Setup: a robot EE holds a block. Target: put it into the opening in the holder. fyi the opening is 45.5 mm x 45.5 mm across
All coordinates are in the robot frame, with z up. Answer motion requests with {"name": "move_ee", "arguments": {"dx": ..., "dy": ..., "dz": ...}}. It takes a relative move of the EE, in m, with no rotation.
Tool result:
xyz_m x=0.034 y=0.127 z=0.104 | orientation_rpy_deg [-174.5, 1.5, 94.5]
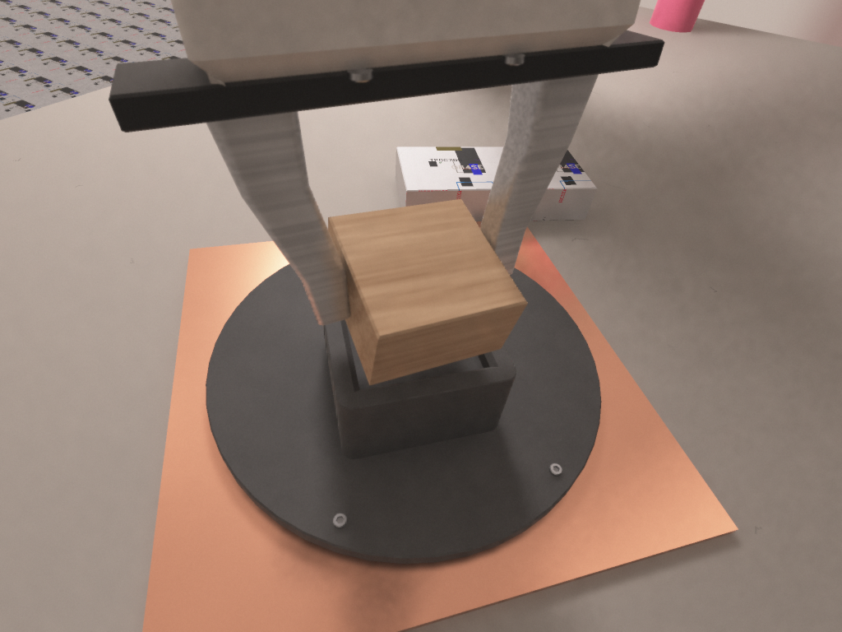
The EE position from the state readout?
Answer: x=0.034 y=0.127 z=0.104

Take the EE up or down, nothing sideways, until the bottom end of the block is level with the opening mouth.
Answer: {"name": "move_ee", "arguments": {"dx": 0.000, "dy": 0.000, "dz": -0.015}}
